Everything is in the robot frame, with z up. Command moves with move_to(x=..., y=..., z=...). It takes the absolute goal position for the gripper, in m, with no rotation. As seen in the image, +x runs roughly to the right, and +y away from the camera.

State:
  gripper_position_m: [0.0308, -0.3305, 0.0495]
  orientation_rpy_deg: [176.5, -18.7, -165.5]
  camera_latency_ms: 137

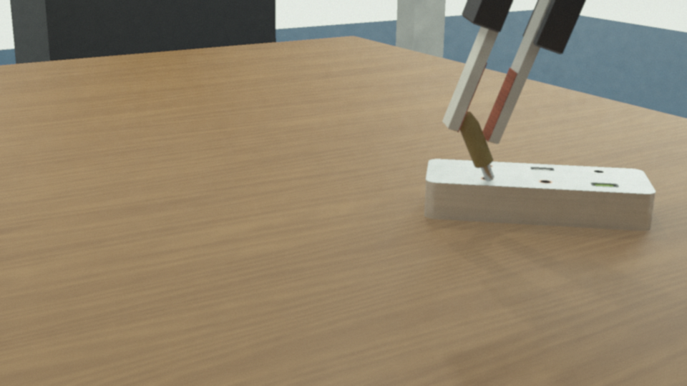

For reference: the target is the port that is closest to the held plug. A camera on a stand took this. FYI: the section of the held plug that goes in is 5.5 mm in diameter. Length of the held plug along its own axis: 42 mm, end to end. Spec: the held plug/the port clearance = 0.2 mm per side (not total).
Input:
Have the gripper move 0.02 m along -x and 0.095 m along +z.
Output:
move_to(x=0.0108, y=-0.3305, z=0.1445)
